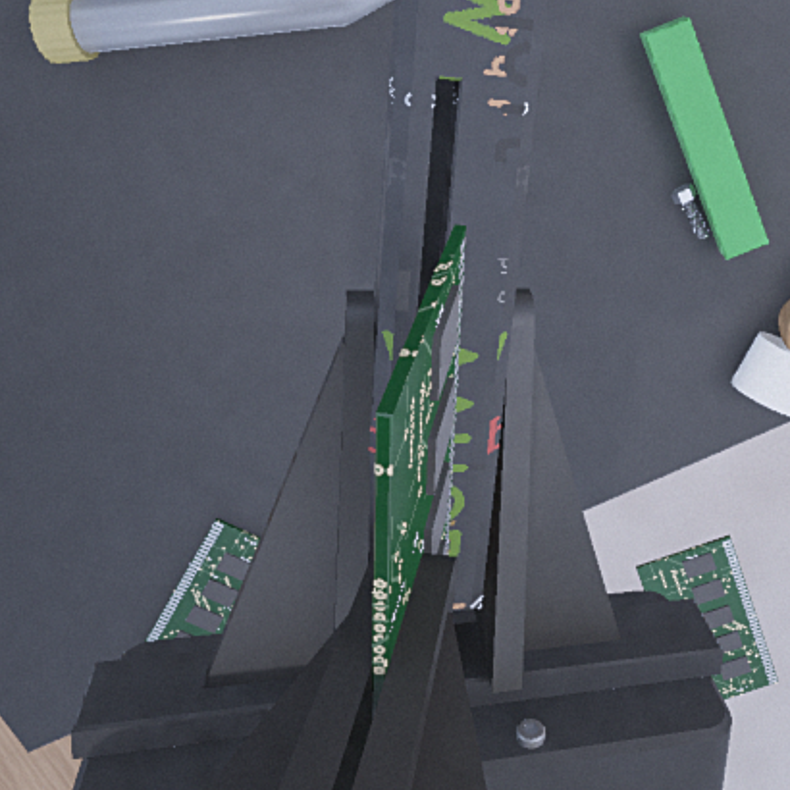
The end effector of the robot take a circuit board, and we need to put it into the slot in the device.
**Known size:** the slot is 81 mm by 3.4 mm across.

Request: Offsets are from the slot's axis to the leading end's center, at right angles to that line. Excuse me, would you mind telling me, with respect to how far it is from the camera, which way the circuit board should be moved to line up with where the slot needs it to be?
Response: Nearer the camera
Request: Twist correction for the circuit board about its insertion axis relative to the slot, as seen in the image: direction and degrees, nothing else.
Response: clockwise 2°
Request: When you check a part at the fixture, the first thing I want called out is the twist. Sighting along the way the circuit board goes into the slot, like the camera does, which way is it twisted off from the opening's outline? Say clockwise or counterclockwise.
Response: counterclockwise
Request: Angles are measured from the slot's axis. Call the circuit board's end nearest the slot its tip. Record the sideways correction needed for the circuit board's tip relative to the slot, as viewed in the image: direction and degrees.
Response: Left, 18°
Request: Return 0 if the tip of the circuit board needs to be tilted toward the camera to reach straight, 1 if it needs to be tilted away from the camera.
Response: 1
